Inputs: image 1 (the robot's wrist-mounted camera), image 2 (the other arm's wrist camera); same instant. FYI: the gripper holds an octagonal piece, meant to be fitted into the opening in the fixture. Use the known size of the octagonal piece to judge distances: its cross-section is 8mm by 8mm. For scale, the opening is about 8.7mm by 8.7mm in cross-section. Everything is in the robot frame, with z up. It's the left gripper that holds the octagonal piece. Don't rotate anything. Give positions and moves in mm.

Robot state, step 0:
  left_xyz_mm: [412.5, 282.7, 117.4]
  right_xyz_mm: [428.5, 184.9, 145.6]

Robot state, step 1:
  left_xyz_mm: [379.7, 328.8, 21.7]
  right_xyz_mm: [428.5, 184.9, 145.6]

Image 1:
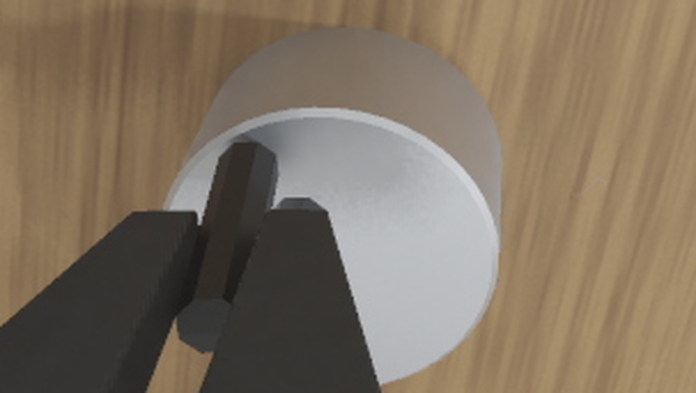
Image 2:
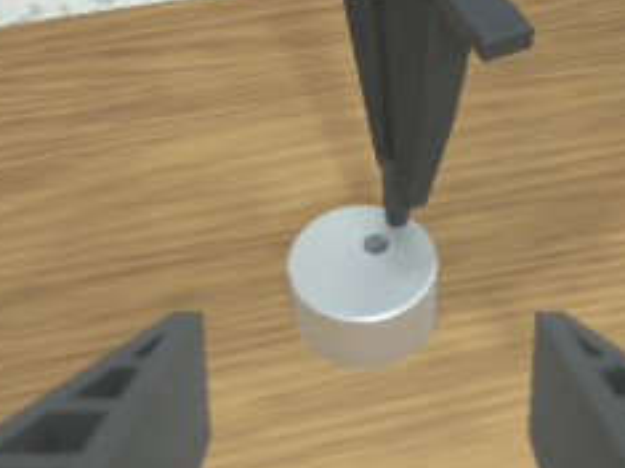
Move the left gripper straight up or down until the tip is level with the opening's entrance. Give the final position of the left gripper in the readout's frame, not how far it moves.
[379.7, 328.8, 19.7]
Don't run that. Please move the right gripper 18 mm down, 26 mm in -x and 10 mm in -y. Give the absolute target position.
[402.5, 174.9, 127.6]
